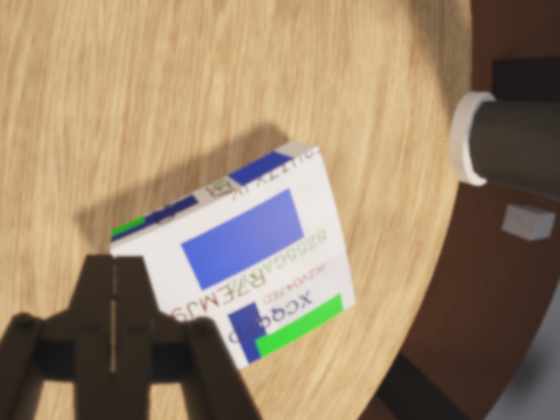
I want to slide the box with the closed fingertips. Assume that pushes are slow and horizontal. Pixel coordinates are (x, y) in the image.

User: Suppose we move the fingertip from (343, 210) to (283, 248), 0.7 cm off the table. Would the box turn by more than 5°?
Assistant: No
